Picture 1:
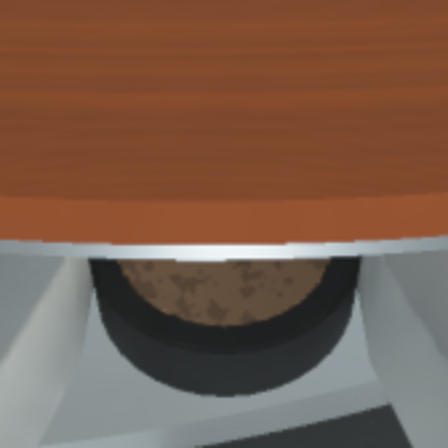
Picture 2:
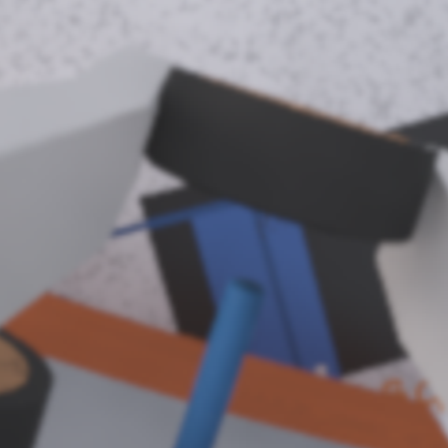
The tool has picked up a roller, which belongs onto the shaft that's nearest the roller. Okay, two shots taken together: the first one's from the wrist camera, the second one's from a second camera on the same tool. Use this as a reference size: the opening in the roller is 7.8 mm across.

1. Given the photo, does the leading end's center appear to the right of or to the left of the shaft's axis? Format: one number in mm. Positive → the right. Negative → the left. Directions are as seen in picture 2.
0
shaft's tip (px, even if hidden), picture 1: [222, 176]
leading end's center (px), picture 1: [224, 235]
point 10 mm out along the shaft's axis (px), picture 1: [223, 219]
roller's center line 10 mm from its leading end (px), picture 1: [225, 273]
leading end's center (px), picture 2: [276, 198]
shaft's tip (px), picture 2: [249, 282]
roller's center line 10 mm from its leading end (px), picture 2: [297, 133]
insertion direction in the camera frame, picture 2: [-0.31, 0.95, -0.04]
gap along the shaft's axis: 13 mm
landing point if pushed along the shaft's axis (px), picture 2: [248, 283]
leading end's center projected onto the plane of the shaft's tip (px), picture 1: [223, 178]
